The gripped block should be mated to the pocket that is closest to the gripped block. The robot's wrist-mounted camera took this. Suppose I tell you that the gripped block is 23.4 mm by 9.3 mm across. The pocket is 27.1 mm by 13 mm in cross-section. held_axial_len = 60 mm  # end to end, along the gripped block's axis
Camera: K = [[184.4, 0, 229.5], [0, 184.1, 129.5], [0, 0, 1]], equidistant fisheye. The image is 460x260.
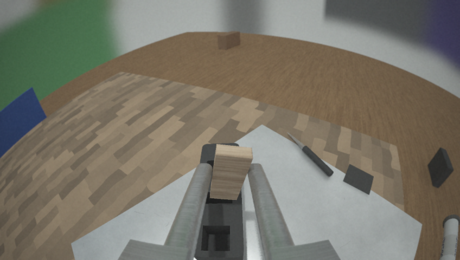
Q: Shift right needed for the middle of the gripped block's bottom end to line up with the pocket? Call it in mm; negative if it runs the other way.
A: -5.5
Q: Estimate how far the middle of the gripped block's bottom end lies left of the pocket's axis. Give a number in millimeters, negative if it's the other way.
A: -5.5
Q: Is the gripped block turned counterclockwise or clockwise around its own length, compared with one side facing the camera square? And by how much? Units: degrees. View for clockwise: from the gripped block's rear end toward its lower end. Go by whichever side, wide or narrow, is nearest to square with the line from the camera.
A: counterclockwise, 11.4°
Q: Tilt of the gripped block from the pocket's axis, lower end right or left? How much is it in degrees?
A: left, 10.5°
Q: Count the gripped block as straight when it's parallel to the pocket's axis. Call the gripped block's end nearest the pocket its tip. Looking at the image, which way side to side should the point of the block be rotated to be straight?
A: Right
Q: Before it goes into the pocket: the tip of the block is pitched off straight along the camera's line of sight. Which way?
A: Away from the lens
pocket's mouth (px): (217, 197)
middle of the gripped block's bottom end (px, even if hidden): (223, 194)
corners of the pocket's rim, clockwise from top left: (203, 191), (232, 191), (232, 203), (202, 203)
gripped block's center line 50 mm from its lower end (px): (232, 160)
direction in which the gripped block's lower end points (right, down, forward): [-0.15, 0.74, 0.66]
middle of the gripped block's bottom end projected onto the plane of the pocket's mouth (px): (223, 198)
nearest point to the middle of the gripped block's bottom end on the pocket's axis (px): (216, 194)
